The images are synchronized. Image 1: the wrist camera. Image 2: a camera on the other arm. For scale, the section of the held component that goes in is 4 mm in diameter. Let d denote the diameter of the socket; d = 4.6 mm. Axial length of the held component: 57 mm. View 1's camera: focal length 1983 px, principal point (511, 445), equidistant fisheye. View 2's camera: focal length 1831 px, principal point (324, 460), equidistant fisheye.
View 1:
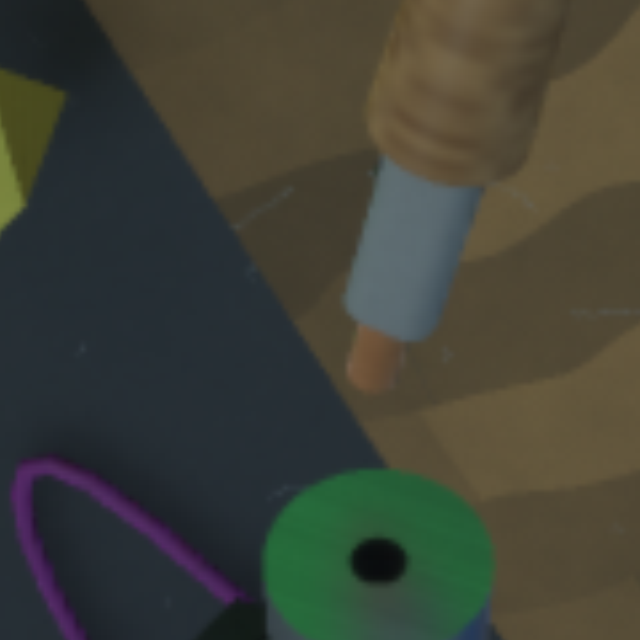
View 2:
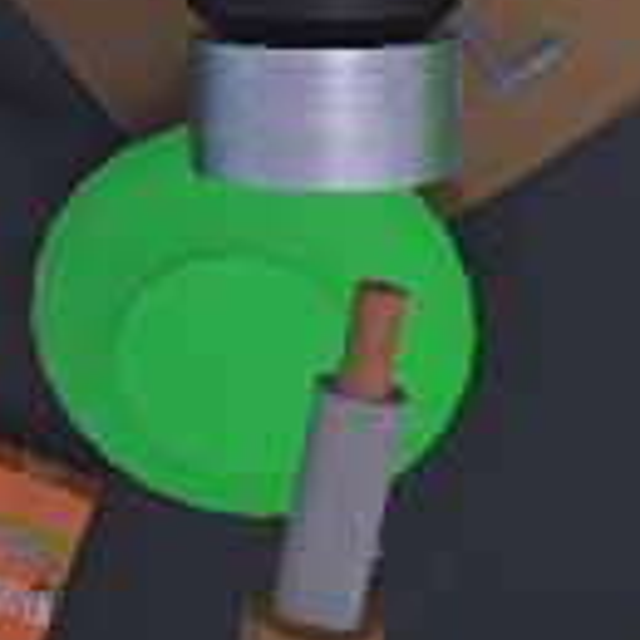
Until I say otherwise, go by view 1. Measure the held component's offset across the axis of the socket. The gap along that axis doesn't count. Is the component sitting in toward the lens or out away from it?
out
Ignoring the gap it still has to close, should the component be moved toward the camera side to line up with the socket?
Yes
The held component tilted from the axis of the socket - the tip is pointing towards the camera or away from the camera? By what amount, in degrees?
Away, 2°
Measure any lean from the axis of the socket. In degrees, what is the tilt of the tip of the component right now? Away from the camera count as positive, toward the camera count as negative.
+2°
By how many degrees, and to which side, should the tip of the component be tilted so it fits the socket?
10° to the right
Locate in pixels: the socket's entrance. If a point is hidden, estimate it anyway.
(378, 560)
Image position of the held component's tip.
(371, 373)
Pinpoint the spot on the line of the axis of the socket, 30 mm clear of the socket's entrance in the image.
(382, 302)
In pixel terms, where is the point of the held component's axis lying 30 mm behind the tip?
(458, 96)
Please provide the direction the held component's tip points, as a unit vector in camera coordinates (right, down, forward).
[-0.24, 0.58, 0.78]
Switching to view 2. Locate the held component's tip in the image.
(382, 287)
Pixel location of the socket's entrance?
(324, 164)
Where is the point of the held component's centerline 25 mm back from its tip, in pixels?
(321, 584)
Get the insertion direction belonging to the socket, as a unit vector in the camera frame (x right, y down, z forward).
[0.00, -0.94, -0.35]
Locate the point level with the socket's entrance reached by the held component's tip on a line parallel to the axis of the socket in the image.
(383, 141)
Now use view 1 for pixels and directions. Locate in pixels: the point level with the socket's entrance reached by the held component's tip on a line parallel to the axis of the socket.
(371, 461)
